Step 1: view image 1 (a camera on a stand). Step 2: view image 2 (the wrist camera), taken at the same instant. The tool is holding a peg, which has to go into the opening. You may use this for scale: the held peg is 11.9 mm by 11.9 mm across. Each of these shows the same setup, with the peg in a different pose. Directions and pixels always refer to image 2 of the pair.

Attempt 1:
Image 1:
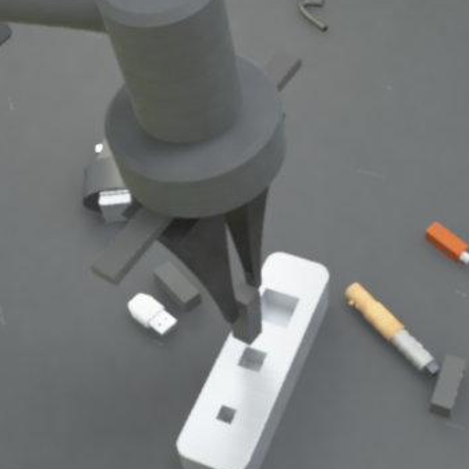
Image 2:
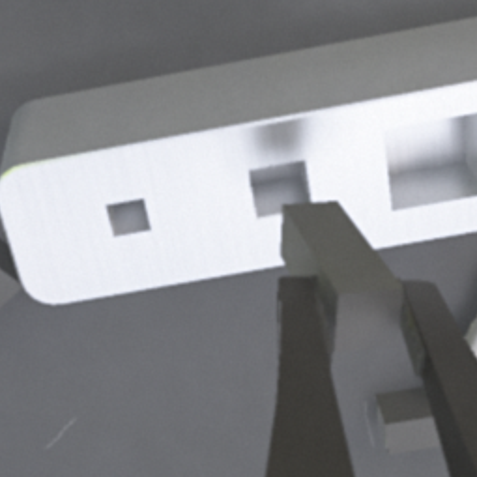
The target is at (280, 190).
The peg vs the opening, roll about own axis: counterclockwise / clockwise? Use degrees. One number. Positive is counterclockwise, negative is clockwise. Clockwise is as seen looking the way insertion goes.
-11
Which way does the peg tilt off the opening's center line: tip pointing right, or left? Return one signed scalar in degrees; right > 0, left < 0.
-9
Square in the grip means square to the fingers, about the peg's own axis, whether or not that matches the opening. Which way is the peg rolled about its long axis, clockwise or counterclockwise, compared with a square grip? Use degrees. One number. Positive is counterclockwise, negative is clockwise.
1
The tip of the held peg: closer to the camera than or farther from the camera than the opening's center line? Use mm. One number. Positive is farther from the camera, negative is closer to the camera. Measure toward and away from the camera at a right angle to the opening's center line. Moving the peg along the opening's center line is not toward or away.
-2.5

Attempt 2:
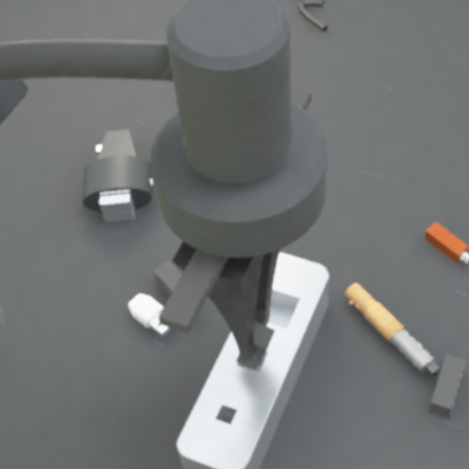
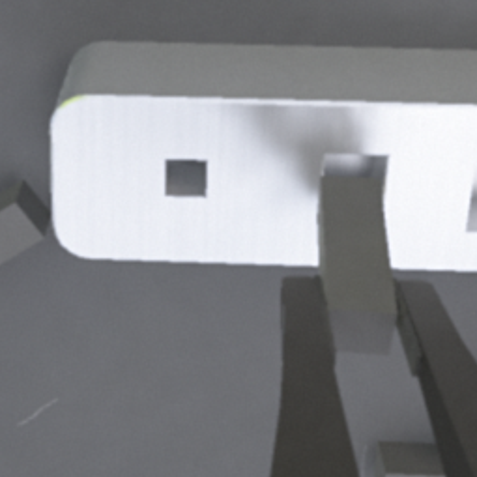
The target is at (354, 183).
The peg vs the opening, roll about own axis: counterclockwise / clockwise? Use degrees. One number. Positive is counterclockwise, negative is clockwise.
1
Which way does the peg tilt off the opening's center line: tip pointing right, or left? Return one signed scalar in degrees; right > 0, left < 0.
9
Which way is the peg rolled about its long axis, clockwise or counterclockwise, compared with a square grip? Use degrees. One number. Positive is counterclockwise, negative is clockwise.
2
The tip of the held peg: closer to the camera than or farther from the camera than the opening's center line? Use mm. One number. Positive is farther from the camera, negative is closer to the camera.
-0.9

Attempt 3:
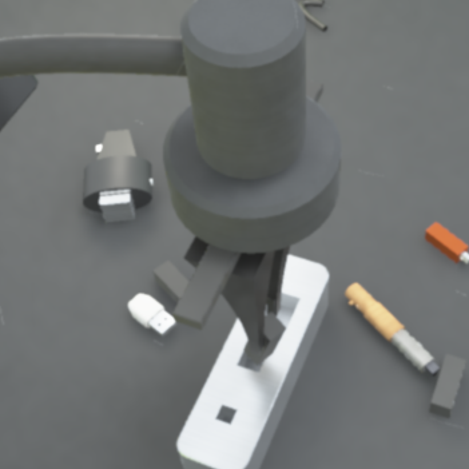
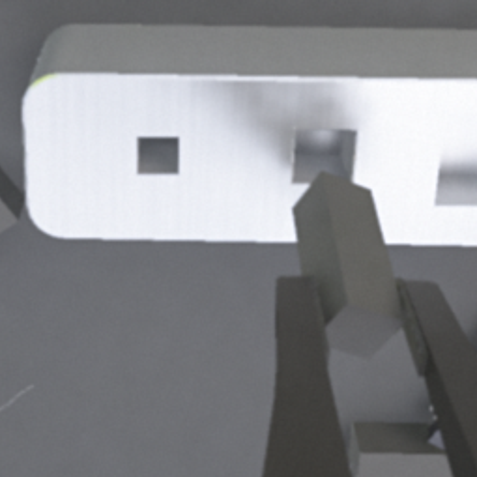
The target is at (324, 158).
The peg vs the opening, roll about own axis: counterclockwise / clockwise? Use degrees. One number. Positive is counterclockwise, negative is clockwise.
-25
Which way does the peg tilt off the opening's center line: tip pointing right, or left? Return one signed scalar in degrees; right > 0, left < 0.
5
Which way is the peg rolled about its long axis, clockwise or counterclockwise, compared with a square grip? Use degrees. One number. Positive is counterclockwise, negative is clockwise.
-26
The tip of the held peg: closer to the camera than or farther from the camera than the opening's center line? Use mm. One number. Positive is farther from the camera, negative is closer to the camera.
3.8

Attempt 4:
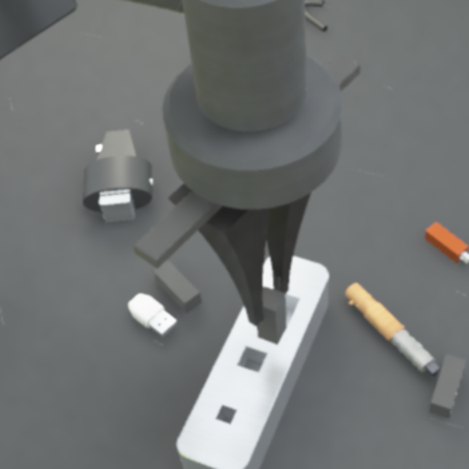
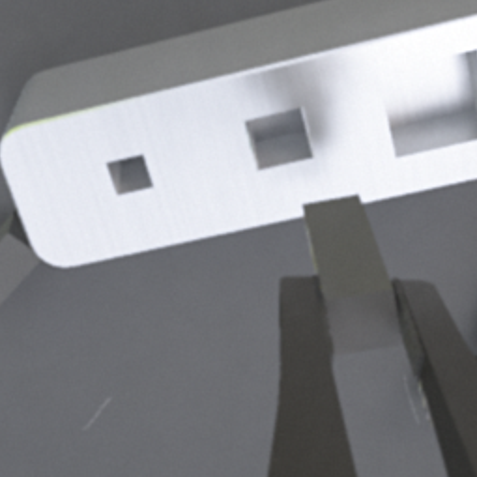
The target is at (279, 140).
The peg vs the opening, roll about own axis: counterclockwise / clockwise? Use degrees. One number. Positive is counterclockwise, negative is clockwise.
-3
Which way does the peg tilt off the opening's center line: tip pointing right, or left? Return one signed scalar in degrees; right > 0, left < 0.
-1
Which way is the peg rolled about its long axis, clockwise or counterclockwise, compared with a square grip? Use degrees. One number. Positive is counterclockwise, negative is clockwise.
13
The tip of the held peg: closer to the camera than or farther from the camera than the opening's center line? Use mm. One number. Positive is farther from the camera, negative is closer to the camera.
9.8

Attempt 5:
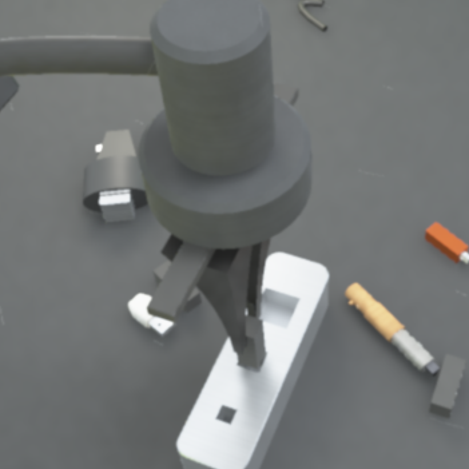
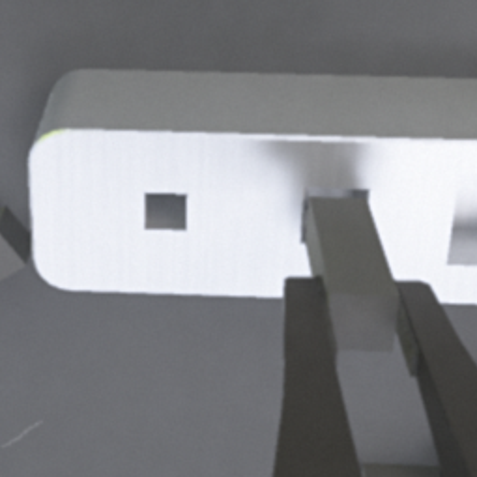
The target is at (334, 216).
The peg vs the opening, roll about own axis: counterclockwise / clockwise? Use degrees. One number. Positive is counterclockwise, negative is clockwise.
0
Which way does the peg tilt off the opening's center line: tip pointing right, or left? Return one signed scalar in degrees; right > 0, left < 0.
0
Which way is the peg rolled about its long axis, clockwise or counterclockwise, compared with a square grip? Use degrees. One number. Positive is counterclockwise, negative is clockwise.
0
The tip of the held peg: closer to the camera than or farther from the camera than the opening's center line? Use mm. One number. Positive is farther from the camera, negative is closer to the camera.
0.0

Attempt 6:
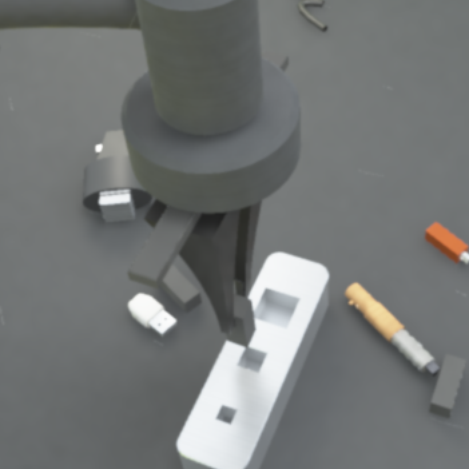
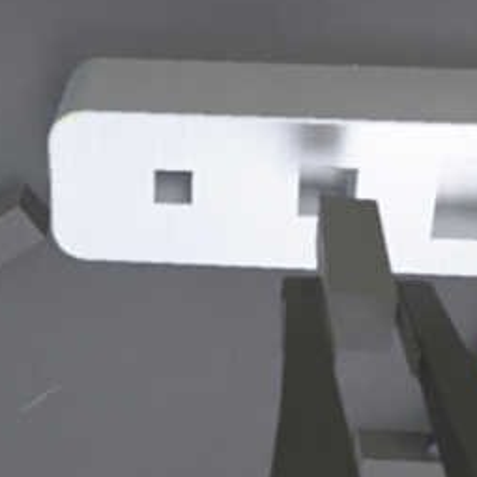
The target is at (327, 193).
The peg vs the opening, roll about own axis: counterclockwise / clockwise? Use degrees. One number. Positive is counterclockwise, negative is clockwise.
0
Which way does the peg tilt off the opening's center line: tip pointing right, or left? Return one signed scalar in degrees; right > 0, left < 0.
3
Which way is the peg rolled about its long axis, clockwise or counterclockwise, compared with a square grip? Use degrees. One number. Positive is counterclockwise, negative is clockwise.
0
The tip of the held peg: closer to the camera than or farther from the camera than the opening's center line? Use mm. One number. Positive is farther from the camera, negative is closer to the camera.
-4.6
